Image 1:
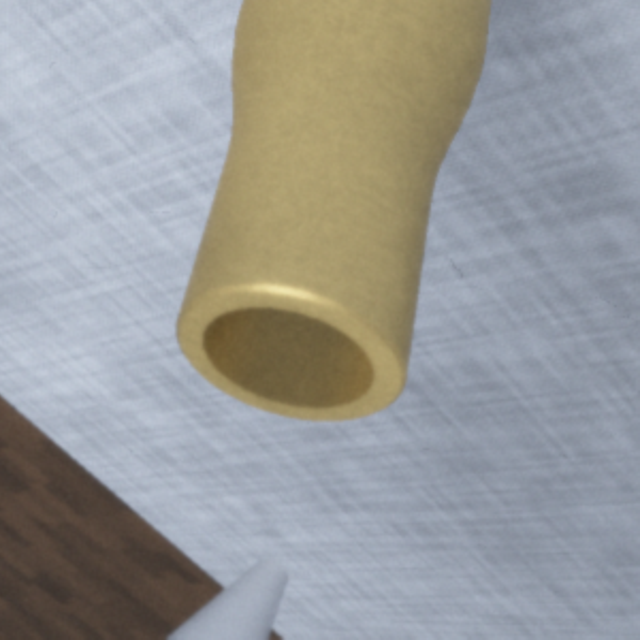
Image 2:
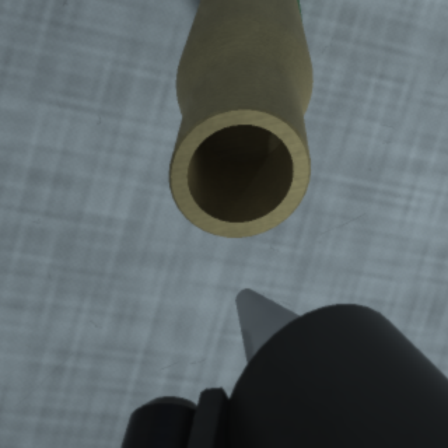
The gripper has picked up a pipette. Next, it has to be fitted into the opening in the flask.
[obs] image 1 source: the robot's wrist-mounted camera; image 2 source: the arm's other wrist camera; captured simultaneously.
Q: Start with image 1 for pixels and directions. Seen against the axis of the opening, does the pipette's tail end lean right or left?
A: Left

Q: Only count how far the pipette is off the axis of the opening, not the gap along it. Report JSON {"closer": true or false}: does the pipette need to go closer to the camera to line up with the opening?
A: {"closer": false}

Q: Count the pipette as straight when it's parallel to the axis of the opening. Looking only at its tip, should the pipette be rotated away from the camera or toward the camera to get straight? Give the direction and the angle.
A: Toward the camera, 8°

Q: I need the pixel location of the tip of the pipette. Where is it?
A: [273, 570]

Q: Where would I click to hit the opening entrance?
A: [285, 359]

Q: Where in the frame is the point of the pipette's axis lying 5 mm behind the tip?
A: [240, 620]

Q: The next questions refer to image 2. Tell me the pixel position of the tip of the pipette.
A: [244, 297]

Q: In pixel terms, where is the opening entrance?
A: [241, 174]

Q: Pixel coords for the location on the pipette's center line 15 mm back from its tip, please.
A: [291, 363]

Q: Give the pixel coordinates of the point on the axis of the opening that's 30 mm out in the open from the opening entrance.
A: [235, 292]

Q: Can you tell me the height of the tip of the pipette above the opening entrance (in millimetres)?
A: 22.2

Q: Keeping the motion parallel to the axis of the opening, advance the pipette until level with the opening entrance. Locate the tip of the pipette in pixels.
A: [247, 210]

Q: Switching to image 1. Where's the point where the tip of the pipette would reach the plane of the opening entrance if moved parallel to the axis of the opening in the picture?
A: [321, 334]
